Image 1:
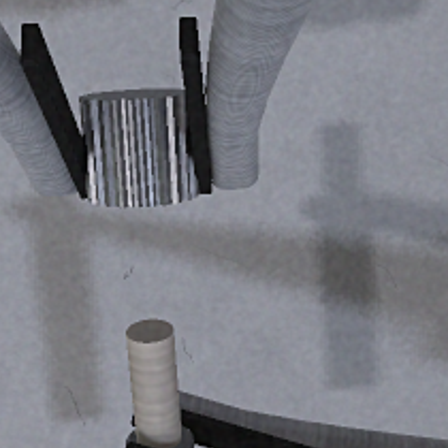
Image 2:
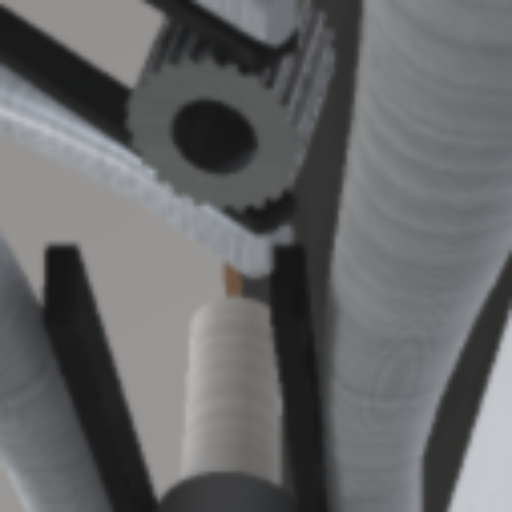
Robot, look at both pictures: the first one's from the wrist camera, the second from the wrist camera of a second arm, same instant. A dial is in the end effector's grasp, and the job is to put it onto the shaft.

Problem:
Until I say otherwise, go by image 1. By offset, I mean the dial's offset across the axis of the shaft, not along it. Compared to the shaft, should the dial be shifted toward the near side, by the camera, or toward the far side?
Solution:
Toward the far side, 2.7 mm.
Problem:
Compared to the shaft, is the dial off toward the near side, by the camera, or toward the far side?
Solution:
Toward the near side, 2.7 mm.
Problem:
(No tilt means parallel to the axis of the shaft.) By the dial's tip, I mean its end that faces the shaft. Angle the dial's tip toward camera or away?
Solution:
away
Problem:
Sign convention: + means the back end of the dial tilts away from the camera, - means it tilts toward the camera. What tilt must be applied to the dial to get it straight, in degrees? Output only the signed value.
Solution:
-11
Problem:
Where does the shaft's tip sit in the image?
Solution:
(149, 330)
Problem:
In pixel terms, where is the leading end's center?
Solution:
(143, 196)
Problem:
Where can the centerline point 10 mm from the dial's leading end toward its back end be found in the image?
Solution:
(138, 123)
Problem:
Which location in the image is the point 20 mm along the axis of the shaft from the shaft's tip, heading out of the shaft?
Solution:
(139, 208)
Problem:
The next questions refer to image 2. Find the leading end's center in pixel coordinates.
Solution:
(214, 137)
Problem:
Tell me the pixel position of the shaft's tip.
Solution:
(237, 332)
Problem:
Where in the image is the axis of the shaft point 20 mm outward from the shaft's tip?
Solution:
(243, 169)
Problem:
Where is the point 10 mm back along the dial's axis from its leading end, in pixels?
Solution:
(240, 68)
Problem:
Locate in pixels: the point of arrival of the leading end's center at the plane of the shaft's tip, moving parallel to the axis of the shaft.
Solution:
(203, 321)
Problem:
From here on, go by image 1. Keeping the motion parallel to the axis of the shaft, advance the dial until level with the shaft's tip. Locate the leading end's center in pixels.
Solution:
(155, 339)
